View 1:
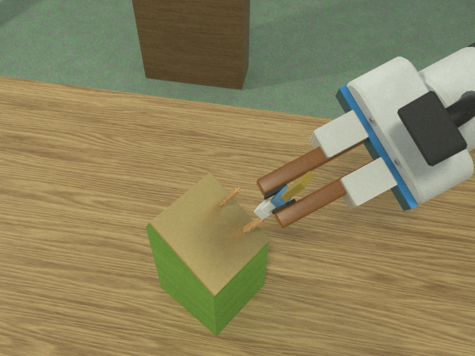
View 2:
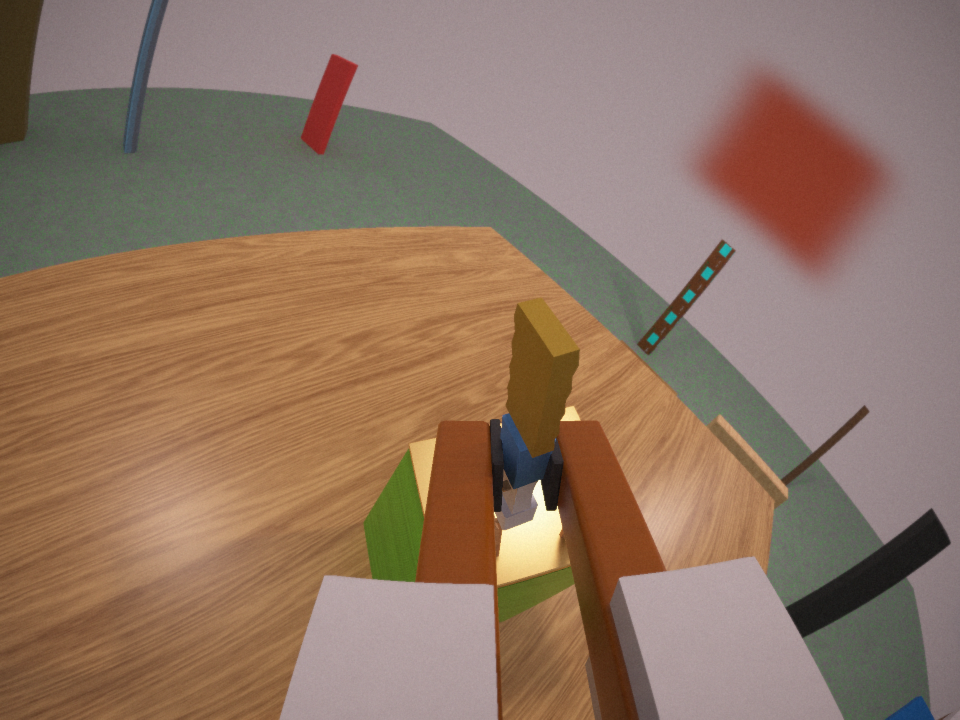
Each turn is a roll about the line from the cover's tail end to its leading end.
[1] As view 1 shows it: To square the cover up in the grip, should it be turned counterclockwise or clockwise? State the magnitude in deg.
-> clockwise, 21.1 degrees

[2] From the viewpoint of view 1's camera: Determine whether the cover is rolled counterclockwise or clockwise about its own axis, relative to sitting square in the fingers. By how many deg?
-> counterclockwise, 21.1 degrees
